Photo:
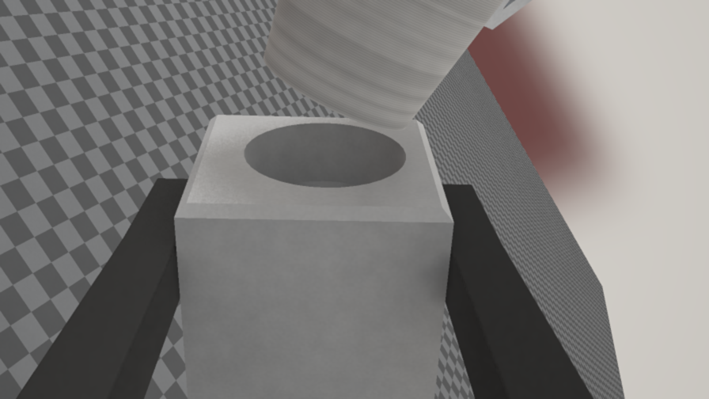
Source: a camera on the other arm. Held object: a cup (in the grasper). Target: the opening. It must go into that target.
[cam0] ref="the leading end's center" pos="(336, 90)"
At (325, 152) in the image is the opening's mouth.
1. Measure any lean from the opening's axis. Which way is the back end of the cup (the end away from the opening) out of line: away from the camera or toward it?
Away from the camera
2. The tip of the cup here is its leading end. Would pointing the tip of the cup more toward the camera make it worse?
Yes
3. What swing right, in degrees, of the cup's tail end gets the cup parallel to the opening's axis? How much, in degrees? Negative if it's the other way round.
-24
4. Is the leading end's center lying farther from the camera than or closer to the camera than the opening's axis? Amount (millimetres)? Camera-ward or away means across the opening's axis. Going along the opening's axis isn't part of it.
Closer, 1.9 mm
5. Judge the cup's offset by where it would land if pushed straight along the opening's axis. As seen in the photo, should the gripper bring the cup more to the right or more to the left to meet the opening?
It should bring it more to the left.
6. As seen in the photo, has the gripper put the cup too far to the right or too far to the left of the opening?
It has put it too far to the right.
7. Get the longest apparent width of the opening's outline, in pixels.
162 px
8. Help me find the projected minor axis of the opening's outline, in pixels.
64 px
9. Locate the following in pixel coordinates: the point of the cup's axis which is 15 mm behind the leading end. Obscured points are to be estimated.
(368, 24)
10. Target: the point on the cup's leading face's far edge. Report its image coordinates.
(334, 71)
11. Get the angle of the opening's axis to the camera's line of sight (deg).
67°
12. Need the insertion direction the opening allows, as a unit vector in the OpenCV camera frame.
[-0.04, 0.89, 0.45]
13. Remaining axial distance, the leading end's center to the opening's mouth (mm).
14.7 mm
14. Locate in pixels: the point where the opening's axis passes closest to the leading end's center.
(326, 87)
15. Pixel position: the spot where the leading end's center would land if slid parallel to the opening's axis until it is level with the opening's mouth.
(334, 156)
